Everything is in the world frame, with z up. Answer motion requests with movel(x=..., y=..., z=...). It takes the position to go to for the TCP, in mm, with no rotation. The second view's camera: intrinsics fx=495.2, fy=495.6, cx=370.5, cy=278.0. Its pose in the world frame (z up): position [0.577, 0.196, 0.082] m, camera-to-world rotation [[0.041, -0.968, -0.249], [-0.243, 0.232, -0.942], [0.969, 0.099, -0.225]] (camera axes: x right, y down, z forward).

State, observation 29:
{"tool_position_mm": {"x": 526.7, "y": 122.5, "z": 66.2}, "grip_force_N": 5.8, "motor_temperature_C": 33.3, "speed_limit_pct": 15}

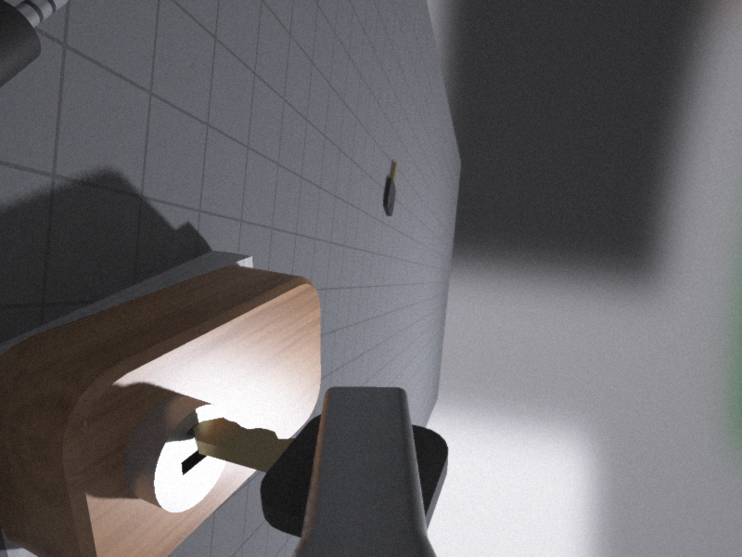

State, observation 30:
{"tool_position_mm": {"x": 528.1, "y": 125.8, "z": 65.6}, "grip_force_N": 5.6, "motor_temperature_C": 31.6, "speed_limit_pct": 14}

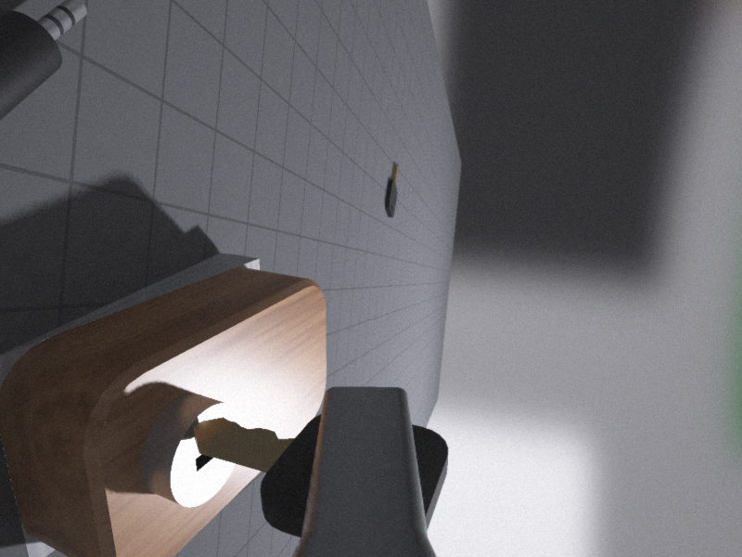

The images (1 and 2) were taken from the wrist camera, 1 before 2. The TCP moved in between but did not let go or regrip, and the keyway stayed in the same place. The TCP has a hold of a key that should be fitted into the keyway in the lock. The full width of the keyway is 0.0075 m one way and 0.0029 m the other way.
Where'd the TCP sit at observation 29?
{"x": 526.7, "y": 122.5, "z": 66.2}
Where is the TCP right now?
{"x": 528.1, "y": 125.8, "z": 65.6}
